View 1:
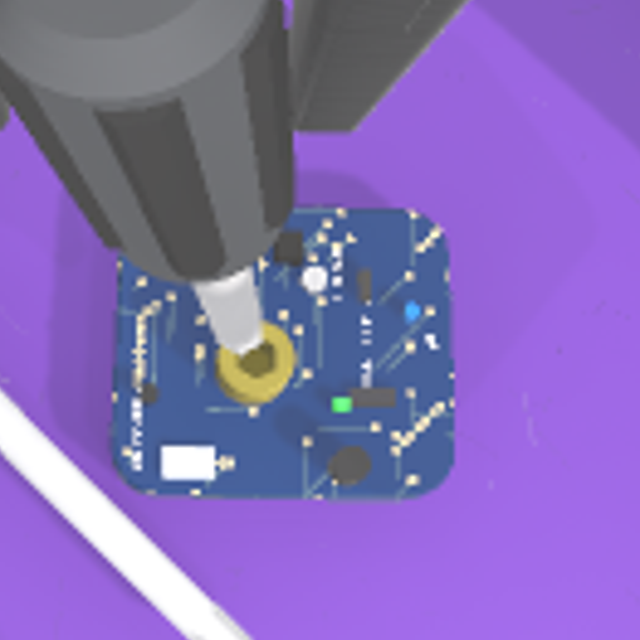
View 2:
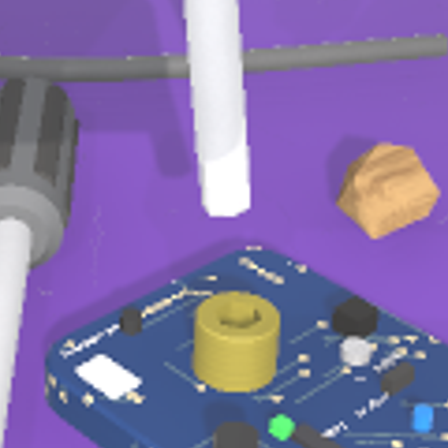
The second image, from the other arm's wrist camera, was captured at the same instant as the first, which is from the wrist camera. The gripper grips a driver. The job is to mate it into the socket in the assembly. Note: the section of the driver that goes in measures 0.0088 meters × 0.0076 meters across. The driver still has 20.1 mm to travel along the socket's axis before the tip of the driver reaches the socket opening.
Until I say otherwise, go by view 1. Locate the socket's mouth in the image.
(256, 357)

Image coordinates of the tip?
(240, 332)

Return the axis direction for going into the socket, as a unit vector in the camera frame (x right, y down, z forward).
[0.00, 0.33, 0.94]

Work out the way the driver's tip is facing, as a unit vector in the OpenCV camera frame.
[0.14, 0.30, 0.94]

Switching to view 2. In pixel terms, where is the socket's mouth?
(238, 314)

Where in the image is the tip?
(226, 208)

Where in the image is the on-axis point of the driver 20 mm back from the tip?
(218, 103)

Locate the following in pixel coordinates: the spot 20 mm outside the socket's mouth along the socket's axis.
(245, 219)

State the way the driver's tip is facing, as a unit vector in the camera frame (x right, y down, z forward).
[0.08, 0.91, 0.40]

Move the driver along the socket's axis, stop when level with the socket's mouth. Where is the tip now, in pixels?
(220, 302)

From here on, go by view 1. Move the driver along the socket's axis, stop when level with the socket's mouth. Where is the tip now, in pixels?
(232, 355)

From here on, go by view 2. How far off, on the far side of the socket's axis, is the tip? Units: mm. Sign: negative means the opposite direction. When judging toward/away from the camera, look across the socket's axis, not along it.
3

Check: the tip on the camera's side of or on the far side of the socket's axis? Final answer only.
far side

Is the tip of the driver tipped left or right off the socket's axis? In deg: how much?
right, 7.3 degrees

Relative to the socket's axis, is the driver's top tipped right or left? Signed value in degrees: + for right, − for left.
-7.3

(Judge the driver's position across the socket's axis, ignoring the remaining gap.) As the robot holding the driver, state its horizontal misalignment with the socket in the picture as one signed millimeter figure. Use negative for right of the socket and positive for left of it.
+3 mm

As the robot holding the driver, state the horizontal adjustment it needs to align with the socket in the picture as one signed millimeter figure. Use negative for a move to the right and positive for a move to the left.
-3 mm
